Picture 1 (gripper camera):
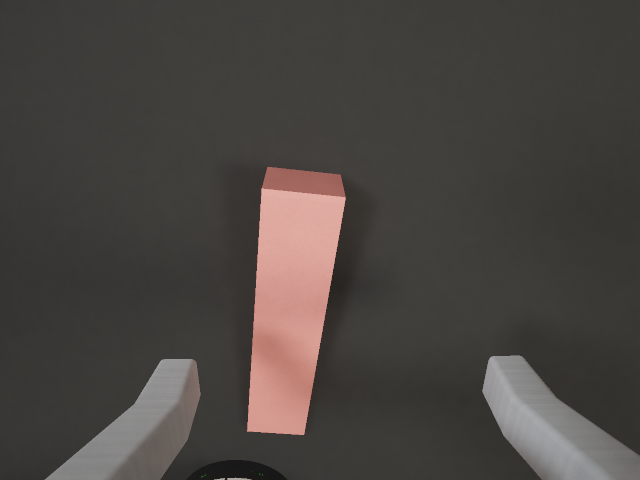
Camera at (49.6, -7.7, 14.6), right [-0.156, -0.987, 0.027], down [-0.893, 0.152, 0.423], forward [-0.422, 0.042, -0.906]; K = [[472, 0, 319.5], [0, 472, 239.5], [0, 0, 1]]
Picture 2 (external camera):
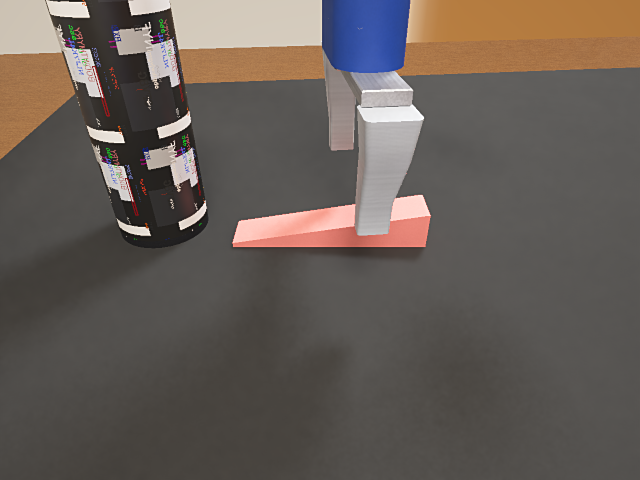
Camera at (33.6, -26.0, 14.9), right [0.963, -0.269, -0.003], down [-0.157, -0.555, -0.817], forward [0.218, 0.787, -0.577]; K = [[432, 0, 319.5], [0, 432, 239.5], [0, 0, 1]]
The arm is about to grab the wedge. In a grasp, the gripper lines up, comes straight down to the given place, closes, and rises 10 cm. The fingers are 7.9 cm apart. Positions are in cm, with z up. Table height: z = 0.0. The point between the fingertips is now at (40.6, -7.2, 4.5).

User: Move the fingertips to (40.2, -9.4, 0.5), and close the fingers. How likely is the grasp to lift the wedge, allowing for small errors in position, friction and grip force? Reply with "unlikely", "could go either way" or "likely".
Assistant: unlikely
